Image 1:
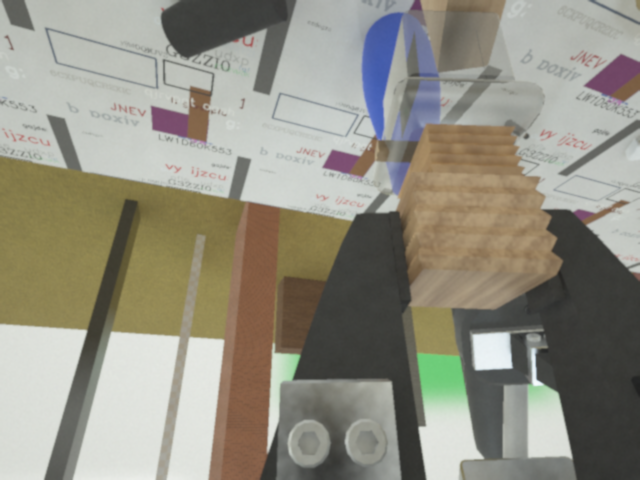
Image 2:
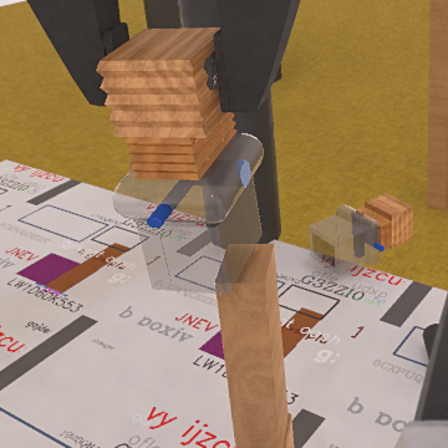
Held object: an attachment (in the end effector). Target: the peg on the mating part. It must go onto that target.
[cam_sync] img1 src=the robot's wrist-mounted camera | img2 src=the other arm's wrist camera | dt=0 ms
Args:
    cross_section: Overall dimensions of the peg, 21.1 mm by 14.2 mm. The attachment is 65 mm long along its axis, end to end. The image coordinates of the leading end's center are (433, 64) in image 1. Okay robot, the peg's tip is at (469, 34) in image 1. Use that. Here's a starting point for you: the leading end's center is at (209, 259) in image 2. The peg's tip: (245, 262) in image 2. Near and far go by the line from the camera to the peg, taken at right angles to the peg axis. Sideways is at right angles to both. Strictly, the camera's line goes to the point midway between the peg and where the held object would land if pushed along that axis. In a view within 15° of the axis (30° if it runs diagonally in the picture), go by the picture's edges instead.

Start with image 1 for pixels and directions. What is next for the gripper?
Tilt the attachment's tail end 4° right, pivoting on its leading end. Roll it 10° counterclockwise, as seen from its tail end. Move the attachment 10.3 mm right and 0.9 mm closer to the camera. Then slide it straight on.
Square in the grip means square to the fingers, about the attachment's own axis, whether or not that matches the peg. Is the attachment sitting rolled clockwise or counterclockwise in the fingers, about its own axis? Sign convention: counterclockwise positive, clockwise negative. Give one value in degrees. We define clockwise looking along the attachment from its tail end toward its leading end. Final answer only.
-1
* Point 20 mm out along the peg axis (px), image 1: (486, 86)
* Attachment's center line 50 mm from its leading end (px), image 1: (455, 226)
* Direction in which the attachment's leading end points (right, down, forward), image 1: [0.04, -0.91, 0.42]
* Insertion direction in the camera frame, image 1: [-0.01, -0.88, 0.47]
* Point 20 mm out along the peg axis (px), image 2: (239, 202)
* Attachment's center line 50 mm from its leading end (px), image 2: (176, 98)
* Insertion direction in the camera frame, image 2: [0.04, 0.91, 0.40]
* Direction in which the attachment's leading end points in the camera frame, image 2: [0.09, 0.89, 0.45]
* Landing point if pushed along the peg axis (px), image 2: (211, 271)
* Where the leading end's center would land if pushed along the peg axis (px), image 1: (431, 55)
